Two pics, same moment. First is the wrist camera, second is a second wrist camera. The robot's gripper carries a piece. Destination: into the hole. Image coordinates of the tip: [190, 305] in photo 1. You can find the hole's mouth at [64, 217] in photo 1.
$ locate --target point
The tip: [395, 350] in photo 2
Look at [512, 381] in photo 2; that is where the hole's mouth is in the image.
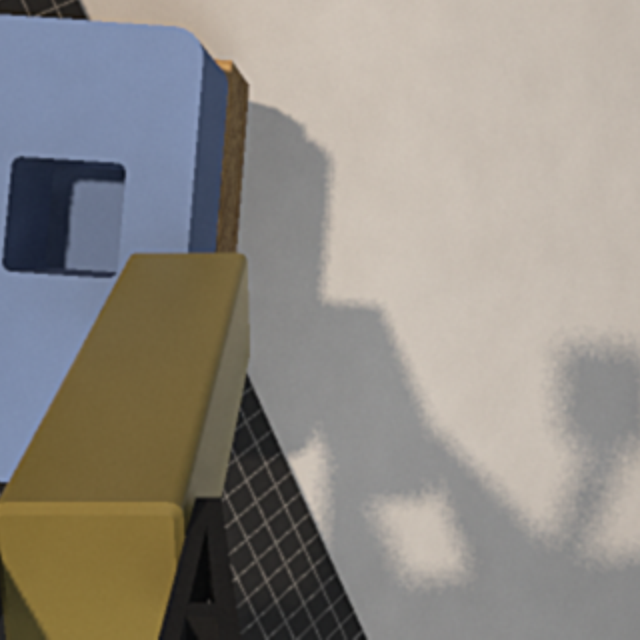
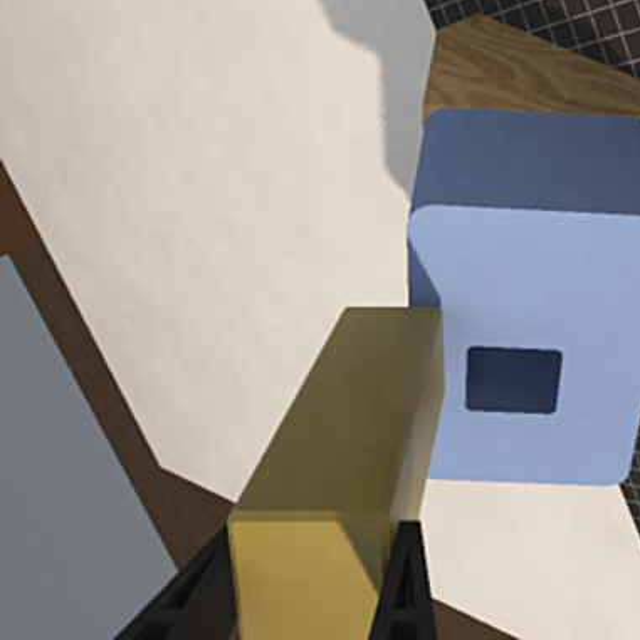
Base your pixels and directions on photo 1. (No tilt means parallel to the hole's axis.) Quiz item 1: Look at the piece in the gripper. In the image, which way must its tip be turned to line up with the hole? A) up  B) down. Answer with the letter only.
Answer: B
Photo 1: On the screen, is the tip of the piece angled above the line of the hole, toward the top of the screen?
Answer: Yes
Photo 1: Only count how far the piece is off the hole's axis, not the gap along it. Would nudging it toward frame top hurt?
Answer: No
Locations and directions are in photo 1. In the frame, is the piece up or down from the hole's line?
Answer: It's down from the line in the frame.
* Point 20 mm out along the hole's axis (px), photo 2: [511, 435]
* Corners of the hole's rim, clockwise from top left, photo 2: [466, 345], [563, 350], [555, 414], [464, 410]
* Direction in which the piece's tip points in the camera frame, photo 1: [0.00, -0.28, 0.96]
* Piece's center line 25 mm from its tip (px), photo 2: [379, 392]
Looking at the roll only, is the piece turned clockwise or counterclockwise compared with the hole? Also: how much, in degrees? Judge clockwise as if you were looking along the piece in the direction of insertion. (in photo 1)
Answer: 4° counterclockwise
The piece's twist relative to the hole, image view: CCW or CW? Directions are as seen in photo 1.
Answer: CCW
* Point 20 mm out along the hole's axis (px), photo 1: [39, 215]
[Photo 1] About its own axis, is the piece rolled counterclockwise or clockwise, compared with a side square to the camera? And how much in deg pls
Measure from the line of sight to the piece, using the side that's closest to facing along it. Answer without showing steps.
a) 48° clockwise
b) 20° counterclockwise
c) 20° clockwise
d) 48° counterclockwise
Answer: b
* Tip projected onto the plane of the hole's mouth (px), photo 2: [398, 331]
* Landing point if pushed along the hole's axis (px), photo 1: [195, 303]
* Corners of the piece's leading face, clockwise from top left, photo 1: [134, 255], [242, 255], [245, 354], [140, 354]
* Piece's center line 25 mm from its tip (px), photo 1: [172, 356]
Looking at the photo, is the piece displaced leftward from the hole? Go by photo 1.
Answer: No
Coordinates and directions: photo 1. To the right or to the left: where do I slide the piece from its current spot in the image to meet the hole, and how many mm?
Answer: To the left, 31 mm
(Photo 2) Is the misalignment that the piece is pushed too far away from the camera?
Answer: No
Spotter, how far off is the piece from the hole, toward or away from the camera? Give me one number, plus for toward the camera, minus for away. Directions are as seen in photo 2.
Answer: +17 mm
